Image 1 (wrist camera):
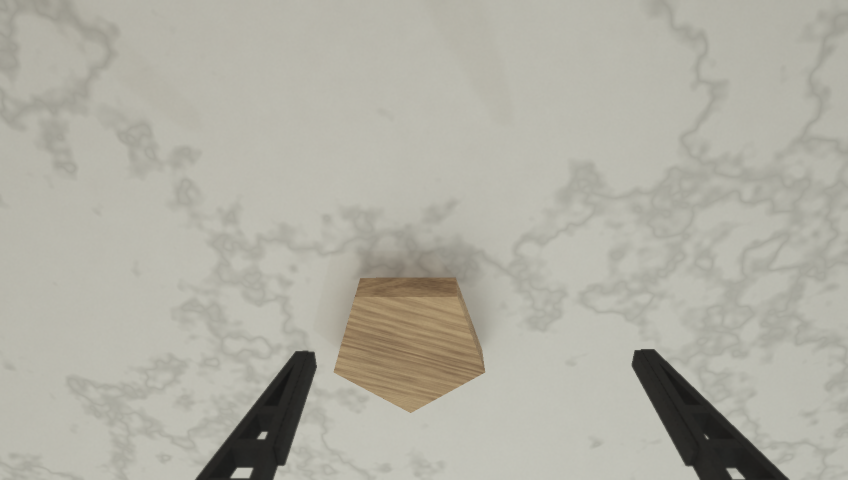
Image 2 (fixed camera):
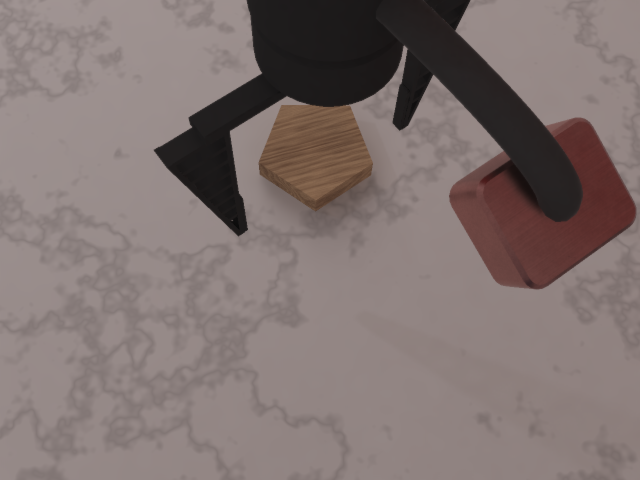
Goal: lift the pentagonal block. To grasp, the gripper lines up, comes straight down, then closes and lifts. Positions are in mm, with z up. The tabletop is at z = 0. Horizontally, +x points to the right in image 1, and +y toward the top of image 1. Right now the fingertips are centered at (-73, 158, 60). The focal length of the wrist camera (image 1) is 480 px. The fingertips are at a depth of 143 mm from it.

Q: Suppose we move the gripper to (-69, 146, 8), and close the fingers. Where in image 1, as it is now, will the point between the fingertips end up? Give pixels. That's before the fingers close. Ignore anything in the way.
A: (472, 295)

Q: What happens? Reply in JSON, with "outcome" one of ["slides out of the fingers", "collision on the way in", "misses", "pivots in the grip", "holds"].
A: {"outcome": "collision on the way in"}
